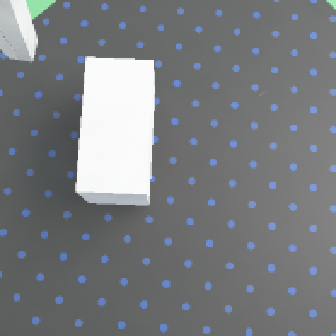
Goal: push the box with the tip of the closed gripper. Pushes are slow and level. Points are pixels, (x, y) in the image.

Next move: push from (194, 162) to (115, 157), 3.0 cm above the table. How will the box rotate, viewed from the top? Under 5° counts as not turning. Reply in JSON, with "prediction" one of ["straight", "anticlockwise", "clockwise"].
{"prediction": "clockwise"}
